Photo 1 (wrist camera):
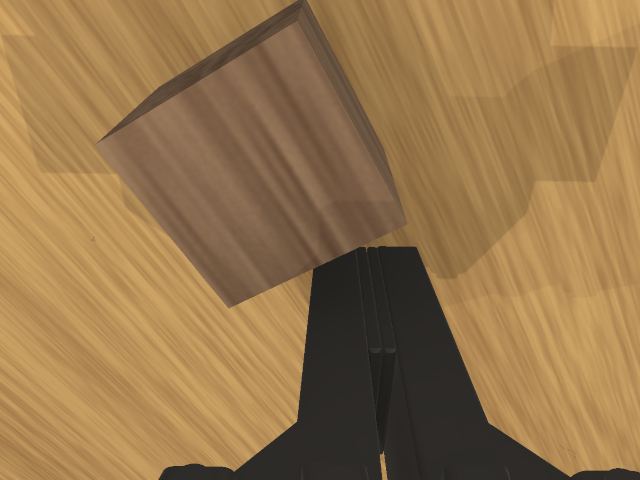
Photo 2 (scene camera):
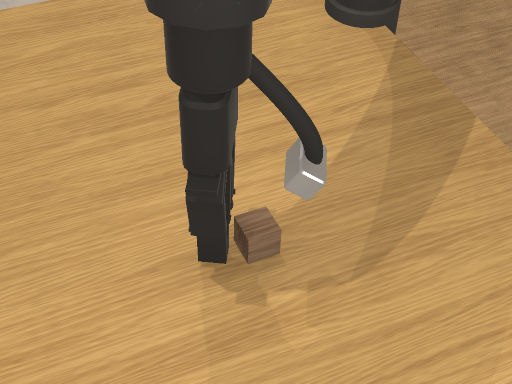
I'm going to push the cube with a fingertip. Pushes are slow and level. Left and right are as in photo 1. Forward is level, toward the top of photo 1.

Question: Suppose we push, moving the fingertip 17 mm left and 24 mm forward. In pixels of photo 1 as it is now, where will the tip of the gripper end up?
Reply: (273, 188)

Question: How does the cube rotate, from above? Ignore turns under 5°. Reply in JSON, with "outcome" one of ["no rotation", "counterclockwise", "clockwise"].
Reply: {"outcome": "clockwise"}

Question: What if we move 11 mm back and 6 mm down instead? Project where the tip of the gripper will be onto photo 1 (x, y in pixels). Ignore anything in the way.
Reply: (358, 318)
